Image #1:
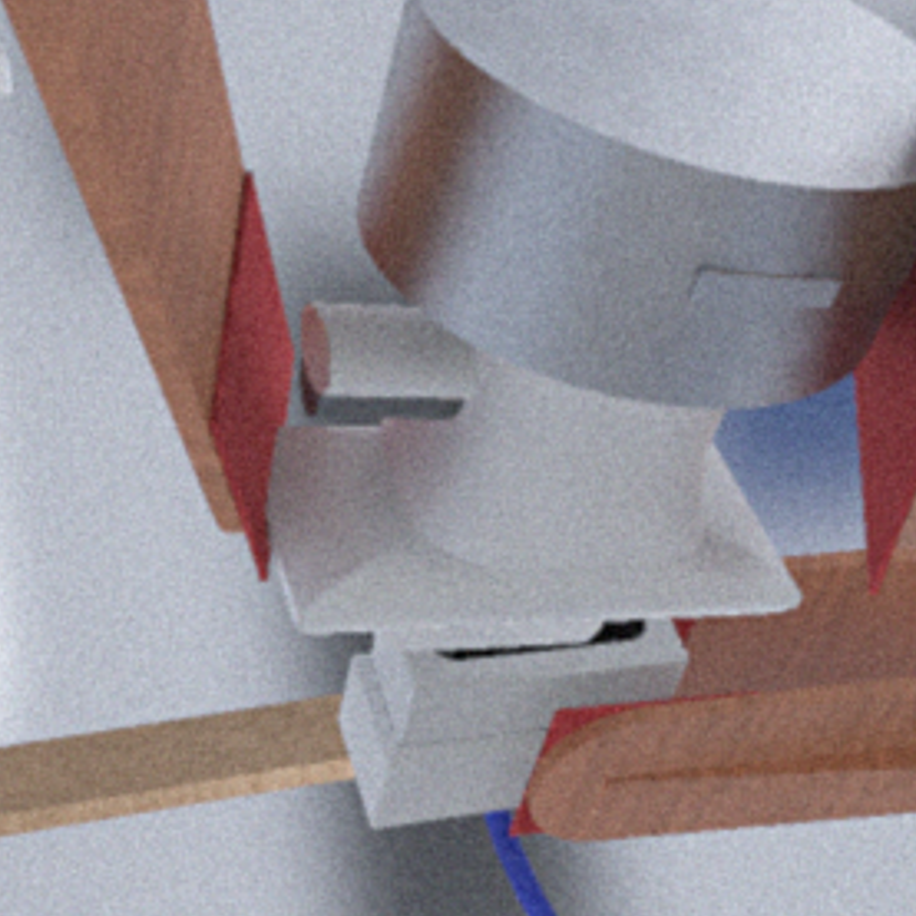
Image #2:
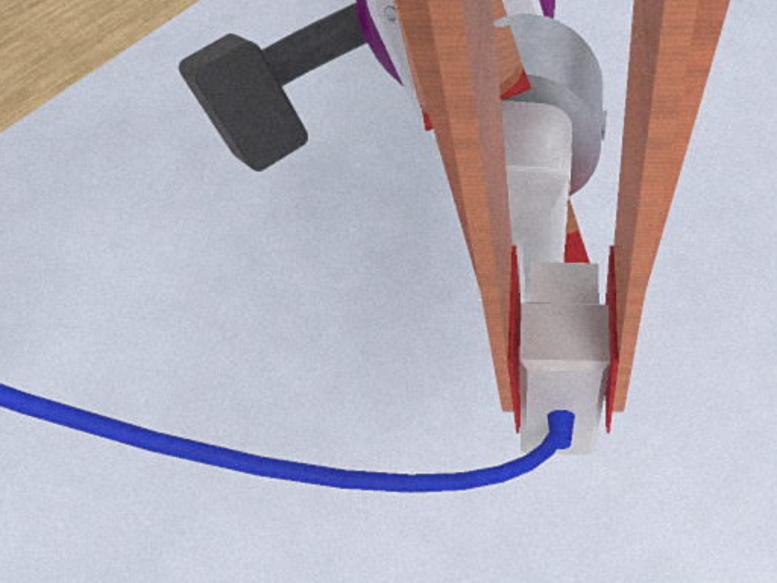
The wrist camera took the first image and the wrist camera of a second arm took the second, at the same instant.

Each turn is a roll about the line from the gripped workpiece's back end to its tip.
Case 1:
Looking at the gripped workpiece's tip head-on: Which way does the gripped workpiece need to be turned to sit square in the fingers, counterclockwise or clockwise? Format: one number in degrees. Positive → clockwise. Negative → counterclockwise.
-21

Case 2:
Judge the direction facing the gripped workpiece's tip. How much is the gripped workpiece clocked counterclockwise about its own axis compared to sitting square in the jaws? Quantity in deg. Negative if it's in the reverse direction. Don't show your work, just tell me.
-21

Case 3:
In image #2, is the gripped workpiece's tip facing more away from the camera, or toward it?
toward

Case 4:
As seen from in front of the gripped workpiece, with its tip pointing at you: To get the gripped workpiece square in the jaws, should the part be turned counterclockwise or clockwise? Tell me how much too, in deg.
21° counterclockwise
